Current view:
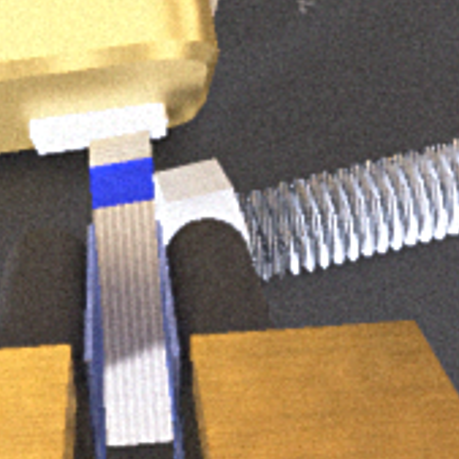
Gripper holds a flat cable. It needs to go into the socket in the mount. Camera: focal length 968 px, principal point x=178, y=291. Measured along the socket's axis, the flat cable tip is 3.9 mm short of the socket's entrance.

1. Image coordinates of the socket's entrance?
x=100, y=136
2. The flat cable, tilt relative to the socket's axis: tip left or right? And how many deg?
Right, 5°
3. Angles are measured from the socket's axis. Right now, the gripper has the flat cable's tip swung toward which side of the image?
Right
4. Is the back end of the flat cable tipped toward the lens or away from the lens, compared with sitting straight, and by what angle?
Toward the lens, 8°
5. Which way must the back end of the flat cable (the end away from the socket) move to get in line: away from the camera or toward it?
Away from the camera
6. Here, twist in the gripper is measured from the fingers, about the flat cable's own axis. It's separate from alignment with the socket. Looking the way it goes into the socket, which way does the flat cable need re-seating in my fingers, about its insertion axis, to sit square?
Clockwise
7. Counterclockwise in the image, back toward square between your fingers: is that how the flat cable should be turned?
No
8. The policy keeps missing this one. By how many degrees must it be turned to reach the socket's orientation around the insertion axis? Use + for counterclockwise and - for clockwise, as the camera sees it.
-18°
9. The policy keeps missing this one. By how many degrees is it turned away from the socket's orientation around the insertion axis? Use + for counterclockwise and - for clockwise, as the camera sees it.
18°
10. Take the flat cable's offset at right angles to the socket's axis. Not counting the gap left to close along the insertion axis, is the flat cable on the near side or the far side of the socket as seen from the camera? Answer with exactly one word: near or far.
near
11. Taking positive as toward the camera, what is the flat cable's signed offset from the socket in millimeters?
+17.4 mm
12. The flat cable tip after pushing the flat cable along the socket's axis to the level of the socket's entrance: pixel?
x=114, y=107
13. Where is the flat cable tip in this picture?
x=119, y=134
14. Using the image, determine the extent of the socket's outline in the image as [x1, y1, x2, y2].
[68, 130, 132, 142]
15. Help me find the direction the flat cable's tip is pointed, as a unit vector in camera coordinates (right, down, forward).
[-0.08, -0.98, 0.19]
